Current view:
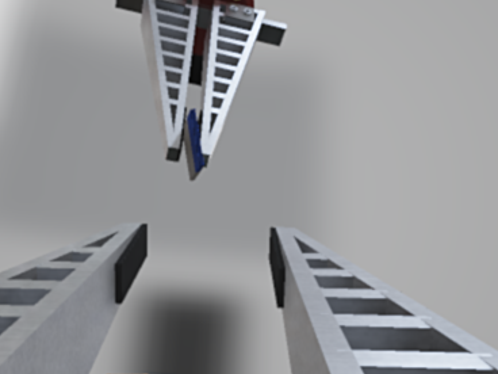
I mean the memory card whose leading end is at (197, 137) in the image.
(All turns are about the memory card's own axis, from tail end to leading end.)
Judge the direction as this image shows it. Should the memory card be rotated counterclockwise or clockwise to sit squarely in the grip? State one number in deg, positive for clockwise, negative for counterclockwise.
18.1
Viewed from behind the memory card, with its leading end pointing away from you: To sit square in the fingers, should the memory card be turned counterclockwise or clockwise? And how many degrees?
counterclockwise, 18.1°
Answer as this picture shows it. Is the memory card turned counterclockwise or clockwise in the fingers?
counterclockwise
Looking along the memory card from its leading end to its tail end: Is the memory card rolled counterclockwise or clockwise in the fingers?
counterclockwise
